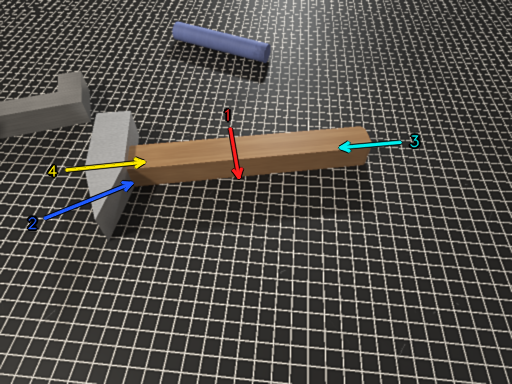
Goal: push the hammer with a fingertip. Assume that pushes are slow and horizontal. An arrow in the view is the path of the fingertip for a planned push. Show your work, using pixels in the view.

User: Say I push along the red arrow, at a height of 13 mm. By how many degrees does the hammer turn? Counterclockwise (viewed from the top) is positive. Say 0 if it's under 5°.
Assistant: Center of mass: (128, 160)
Path: (230, 128) to (238, 177)
Looking along the push, its line passes 92 mm left of the center of mass.
Pushing on the left turns it clockwise.
Answer: -26
